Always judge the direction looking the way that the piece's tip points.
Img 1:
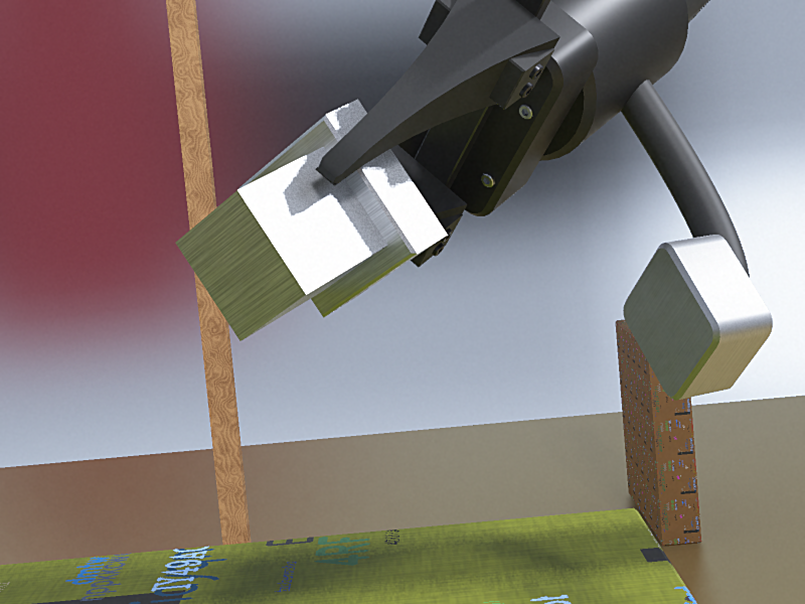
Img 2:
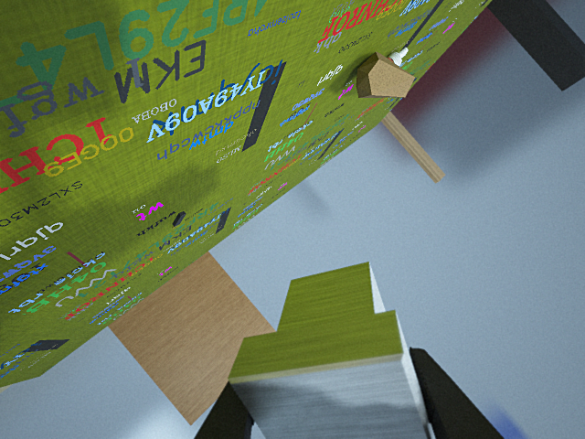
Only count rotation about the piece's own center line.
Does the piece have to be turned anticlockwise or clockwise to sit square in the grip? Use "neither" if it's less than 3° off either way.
Clockwise
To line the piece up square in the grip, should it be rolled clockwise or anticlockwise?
Clockwise
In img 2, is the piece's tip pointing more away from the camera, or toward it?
Away
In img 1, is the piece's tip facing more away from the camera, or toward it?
Toward
